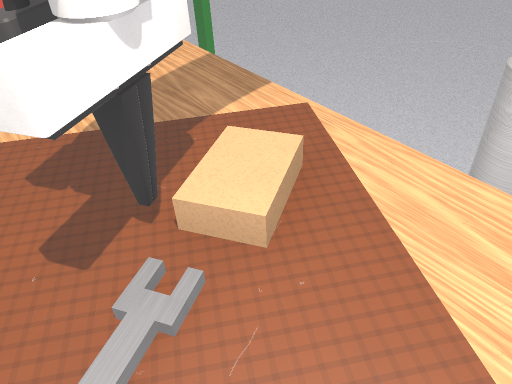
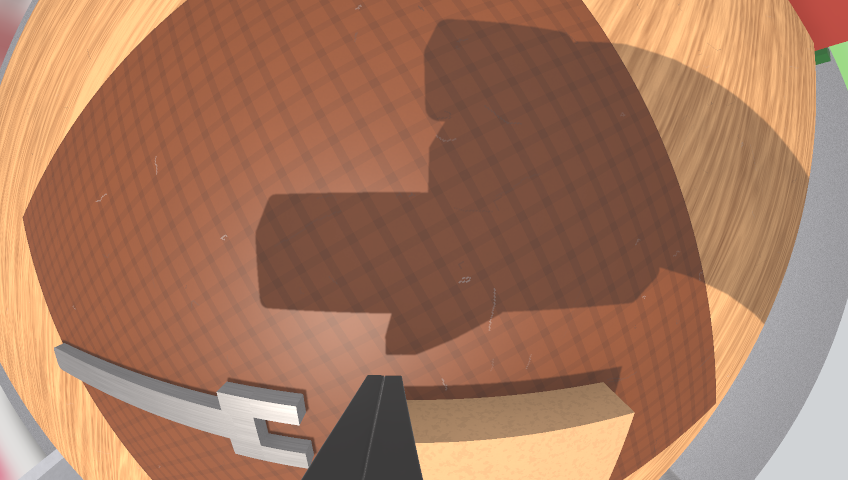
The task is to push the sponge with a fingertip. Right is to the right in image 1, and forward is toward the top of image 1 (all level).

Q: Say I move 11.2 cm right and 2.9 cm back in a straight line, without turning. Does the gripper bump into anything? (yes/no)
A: yes
